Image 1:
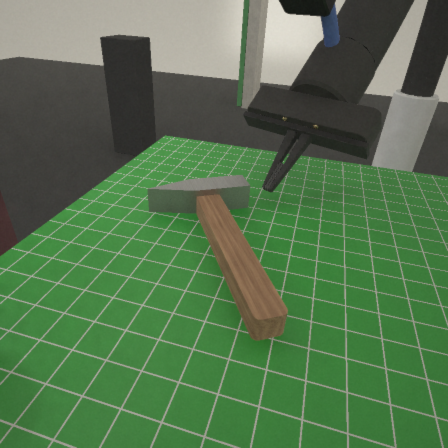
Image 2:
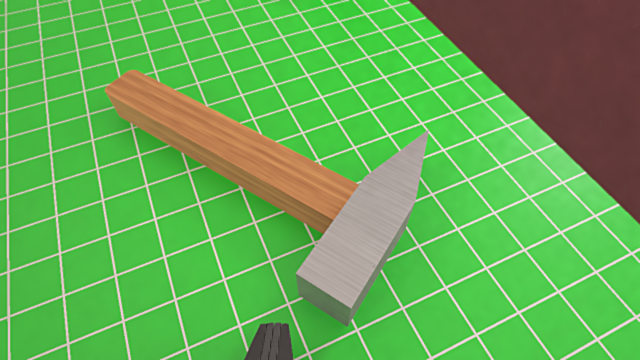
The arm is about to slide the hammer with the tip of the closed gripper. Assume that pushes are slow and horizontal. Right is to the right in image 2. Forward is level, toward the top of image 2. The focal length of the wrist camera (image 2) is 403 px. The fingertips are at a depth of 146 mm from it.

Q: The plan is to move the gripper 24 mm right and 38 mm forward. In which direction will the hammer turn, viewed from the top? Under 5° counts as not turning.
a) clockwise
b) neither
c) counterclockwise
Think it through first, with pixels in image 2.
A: The push goes from [274, 329] to [338, 236].
In image 2, it goes mostly up.
The center of mass is at [353, 219]. Projected to the push's height, it's at [354, 215].
The push's line passes through the center of mass.
Pushing up, through the center of mass, slides it with almost no turn.
Answer: b
